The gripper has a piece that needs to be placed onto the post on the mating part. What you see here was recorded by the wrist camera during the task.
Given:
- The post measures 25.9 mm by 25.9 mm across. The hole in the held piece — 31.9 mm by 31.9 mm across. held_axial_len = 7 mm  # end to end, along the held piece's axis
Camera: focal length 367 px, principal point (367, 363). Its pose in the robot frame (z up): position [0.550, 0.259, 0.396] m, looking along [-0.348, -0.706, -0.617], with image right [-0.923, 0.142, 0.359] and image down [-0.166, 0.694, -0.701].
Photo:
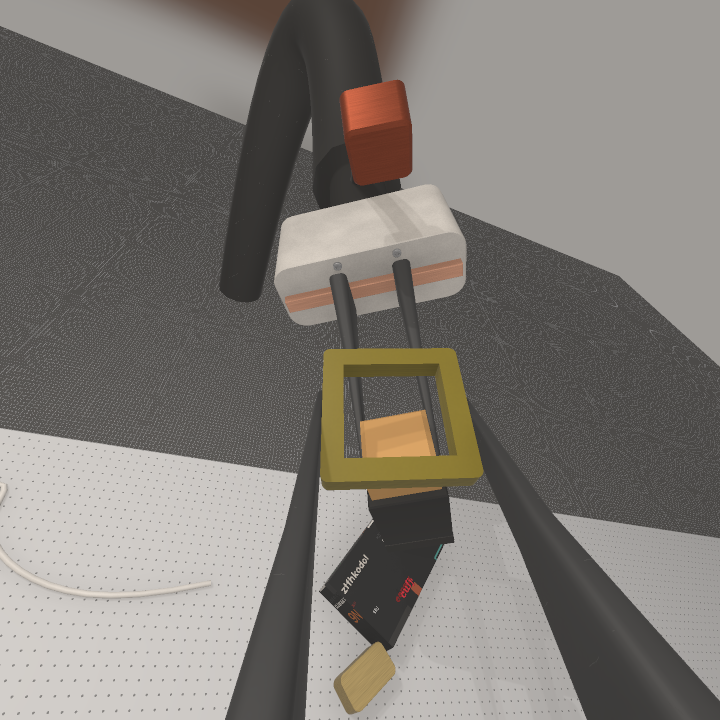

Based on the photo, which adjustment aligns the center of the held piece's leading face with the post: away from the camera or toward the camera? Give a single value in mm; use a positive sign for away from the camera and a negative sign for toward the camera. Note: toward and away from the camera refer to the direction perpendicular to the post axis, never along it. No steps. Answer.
+3.1
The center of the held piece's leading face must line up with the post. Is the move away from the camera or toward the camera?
Away
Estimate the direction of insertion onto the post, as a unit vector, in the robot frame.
[-0.54, 0.02, -0.84]
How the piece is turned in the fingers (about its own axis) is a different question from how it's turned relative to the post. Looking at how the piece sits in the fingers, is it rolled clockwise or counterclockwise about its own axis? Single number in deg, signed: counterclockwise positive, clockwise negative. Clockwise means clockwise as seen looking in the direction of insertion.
0
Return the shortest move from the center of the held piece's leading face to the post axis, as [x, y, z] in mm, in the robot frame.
[1.1, -3.0, -0.8]
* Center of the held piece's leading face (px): (393, 417)
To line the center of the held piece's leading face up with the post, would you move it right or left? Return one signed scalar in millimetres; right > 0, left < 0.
-1.2
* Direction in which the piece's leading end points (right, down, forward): [-0.05, 0.58, 0.81]
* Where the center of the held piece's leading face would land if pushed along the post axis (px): (400, 447)
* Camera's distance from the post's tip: 13.6 cm
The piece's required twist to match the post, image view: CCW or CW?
CCW
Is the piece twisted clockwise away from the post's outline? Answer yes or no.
Yes
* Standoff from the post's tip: 17.6 mm
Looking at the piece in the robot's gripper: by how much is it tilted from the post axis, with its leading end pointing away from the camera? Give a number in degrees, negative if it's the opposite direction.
+12
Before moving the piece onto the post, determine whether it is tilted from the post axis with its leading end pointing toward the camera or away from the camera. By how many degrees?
12 degrees away
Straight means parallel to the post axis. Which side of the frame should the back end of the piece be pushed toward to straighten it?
Left
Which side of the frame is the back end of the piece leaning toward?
Right
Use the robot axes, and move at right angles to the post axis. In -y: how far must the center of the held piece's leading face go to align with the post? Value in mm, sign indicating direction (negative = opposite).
+3.0
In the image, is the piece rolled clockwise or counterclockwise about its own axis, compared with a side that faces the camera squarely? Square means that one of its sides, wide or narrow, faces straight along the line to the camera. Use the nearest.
Counterclockwise
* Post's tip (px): (395, 441)
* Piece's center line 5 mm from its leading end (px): (395, 410)
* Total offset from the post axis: 3.3 mm
